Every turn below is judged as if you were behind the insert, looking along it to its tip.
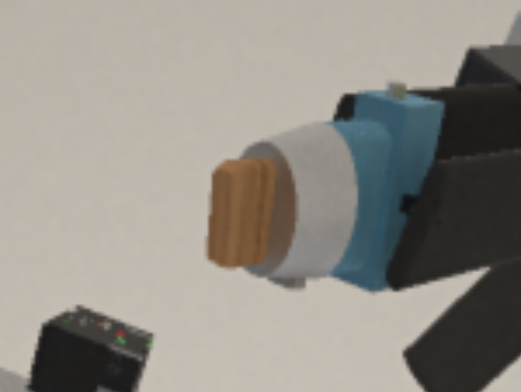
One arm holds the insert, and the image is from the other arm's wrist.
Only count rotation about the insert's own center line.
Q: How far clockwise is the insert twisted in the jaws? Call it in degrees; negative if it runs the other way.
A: +15

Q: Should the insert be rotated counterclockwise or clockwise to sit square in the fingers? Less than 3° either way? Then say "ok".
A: Counterclockwise
